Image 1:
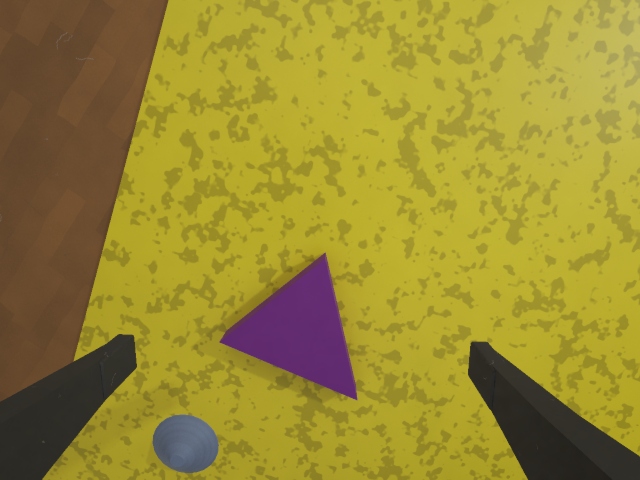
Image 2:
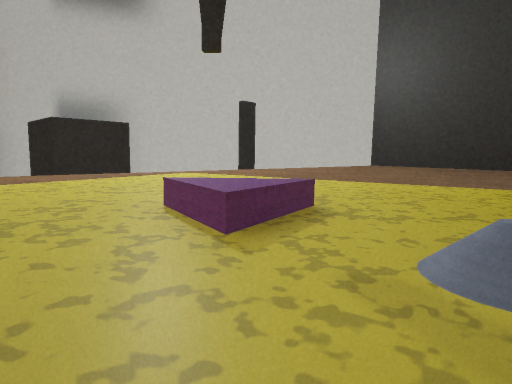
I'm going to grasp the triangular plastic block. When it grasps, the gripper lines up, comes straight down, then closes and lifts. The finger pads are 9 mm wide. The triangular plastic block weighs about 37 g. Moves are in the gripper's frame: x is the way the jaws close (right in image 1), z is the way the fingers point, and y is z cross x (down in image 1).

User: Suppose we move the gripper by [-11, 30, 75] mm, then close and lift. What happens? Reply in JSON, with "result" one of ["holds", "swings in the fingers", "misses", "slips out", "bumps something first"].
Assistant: {"result": "misses"}
